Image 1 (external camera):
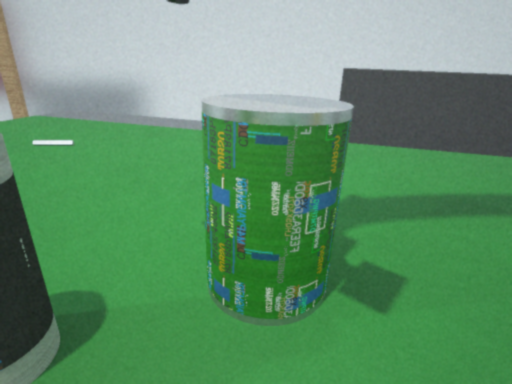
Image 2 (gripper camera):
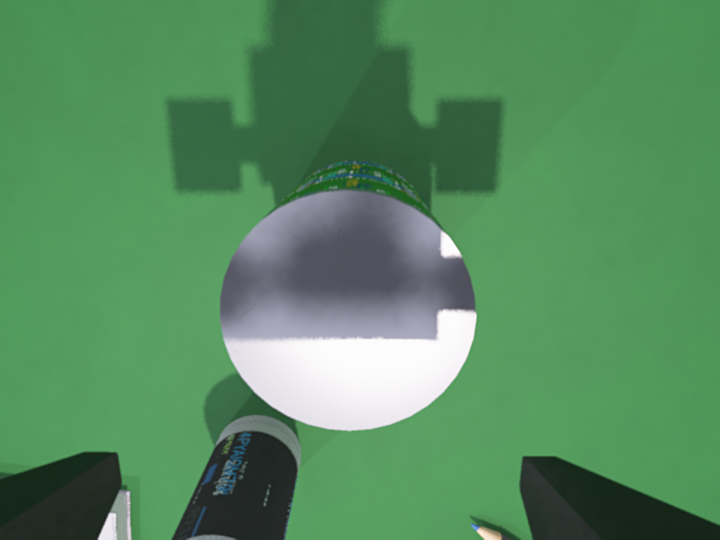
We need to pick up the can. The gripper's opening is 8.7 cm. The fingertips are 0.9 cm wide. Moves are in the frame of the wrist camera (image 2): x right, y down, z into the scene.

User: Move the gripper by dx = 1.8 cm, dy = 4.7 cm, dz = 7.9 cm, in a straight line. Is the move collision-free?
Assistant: Yes.

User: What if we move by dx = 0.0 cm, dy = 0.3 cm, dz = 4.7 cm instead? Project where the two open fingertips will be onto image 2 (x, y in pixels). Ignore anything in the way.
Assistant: (191, 418) and (472, 420)

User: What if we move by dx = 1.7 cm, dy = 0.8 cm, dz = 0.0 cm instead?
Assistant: (196, 505) and (597, 510)

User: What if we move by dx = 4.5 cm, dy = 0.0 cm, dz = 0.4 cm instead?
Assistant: (326, 459) and (713, 463)

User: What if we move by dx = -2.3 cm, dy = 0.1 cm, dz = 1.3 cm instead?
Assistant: (51, 450) and (407, 453)

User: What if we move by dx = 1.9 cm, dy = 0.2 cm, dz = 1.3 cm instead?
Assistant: (222, 453) and (579, 457)

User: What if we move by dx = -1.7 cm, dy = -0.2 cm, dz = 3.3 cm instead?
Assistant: (114, 415) and (422, 417)

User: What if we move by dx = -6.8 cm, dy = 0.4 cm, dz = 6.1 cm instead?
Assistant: (5, 410) and (261, 412)
